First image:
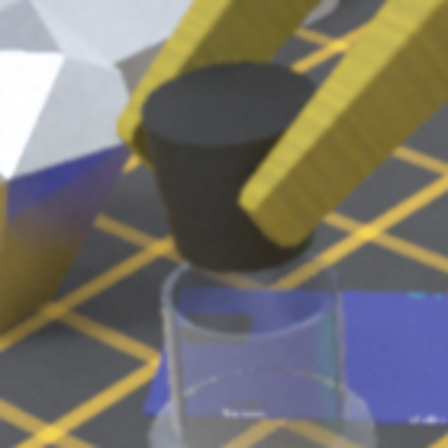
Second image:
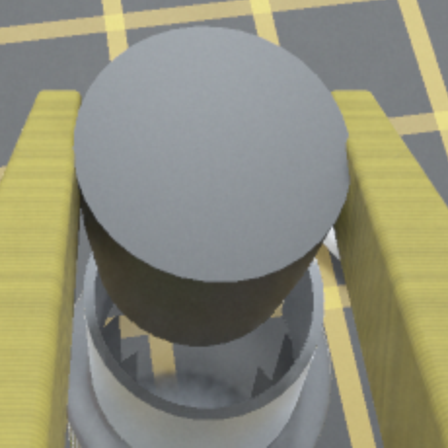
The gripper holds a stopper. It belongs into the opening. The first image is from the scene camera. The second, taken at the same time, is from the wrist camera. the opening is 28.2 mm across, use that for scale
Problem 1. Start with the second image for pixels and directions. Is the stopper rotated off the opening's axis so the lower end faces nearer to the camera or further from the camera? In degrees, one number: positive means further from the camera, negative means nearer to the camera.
-2
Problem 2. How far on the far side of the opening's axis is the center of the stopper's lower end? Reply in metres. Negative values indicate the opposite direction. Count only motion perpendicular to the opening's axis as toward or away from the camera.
+0.0013
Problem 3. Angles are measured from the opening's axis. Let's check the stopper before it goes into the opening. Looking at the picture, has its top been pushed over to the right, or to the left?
Right
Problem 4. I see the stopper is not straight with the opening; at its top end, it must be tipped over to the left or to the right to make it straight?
It must be tipped to the left.
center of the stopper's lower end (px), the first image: (246, 236)
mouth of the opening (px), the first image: (251, 290)
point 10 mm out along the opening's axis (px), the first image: (247, 240)
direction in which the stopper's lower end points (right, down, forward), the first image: [0.08, 0.83, 0.55]
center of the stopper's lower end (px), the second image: (194, 244)
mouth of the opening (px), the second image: (203, 291)
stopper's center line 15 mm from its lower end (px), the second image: (204, 189)
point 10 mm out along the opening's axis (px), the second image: (207, 263)
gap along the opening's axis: 0.0121 m
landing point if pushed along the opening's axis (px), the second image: (191, 279)
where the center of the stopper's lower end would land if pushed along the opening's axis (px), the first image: (250, 296)
